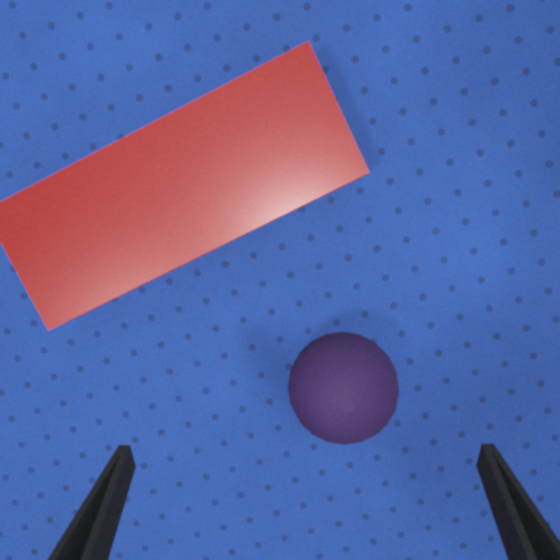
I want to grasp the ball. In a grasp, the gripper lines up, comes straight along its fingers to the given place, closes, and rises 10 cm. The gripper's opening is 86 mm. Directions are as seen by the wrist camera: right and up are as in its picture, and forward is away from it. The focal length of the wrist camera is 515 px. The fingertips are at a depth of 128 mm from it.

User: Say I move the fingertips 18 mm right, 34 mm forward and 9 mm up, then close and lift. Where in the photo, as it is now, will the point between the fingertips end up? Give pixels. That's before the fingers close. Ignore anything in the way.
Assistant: [354, 390]

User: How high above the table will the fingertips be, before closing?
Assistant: 35 mm

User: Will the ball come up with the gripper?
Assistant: No.
